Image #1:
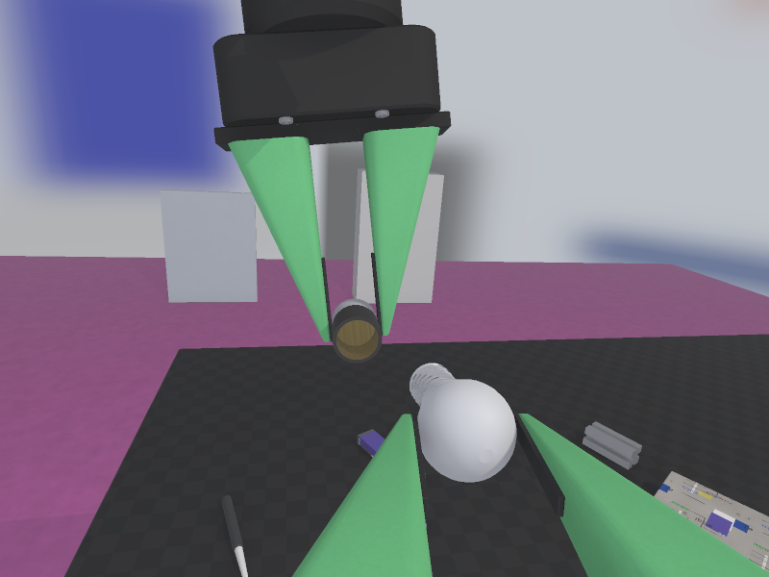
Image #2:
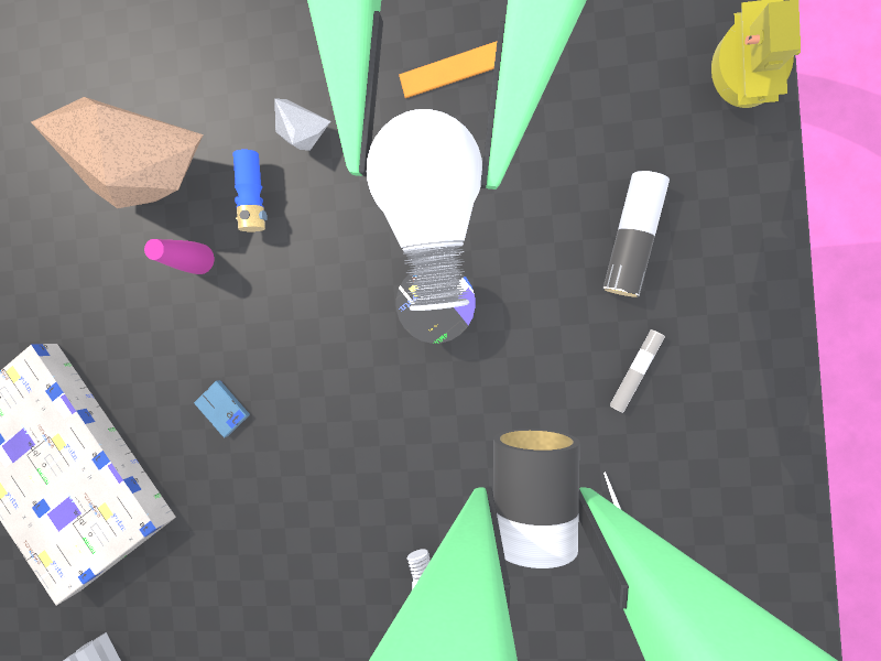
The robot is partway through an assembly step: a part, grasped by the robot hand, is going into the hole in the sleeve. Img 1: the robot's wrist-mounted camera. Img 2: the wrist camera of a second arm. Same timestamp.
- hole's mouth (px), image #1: (357, 340)
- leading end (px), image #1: (429, 382)
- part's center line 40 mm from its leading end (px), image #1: (482, 450)
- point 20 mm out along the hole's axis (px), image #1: (360, 362)
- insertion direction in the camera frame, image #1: [-0.11, -0.25, 0.96]
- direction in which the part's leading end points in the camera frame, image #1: [-0.22, -0.21, 0.95]
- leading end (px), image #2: (439, 307)
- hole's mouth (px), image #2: (536, 439)
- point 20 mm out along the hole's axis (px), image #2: (537, 347)
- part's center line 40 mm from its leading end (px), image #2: (419, 123)
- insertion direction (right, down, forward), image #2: [0.00, 1.00, 0.07]
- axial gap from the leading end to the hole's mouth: 28 mm
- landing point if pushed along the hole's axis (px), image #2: (439, 432)
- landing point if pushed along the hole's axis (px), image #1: (414, 348)
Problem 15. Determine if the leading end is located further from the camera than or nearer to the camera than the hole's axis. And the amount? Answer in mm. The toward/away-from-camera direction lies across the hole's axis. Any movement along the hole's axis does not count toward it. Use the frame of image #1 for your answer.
further, 10 mm
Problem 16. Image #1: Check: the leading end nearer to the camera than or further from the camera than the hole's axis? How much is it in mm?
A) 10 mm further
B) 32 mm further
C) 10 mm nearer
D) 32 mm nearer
A
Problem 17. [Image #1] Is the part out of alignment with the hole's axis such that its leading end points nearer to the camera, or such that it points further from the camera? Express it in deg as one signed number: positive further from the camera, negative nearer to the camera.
0
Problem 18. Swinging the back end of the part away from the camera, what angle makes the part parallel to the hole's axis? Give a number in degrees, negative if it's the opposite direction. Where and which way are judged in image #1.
0
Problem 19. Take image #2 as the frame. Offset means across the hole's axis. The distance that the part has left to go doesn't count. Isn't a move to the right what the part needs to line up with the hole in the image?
Yes
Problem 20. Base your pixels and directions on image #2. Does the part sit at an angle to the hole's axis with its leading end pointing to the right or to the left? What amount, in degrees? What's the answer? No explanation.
right, 6°
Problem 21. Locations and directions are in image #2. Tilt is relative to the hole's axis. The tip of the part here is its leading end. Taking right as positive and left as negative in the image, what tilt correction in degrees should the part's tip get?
-6°
